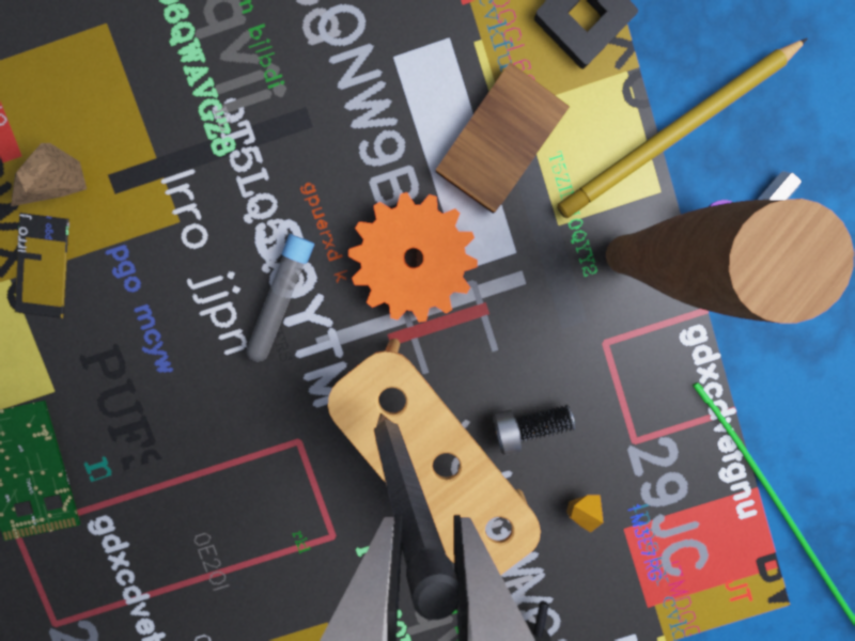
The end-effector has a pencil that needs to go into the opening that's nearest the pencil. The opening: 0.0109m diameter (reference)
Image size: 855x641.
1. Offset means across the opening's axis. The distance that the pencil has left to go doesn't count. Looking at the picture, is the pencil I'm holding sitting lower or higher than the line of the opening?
lower

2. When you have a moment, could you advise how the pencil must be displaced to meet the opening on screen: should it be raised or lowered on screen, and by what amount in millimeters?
Raised, 2 mm

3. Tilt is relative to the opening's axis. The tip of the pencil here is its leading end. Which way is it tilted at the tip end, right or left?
left

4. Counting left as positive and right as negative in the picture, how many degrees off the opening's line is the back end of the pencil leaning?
-10°

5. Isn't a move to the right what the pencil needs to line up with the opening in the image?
Yes

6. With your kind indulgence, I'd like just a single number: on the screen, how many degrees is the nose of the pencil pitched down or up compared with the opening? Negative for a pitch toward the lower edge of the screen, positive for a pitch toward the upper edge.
+3°

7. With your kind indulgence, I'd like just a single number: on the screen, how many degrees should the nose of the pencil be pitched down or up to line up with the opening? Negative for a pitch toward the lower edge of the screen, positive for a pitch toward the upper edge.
-3°
